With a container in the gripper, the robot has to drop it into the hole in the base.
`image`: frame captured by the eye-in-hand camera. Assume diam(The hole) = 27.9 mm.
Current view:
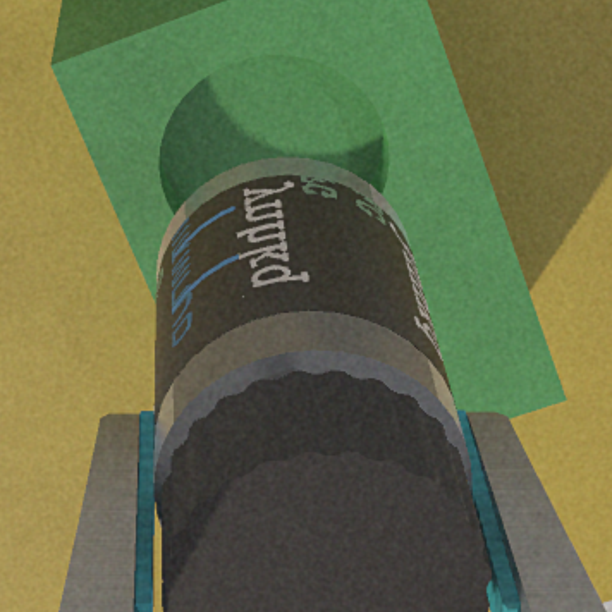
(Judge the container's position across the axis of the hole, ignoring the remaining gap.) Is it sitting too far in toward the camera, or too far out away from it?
Too far in toward the camera
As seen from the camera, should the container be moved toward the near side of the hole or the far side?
far
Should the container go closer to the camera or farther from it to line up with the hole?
Farther
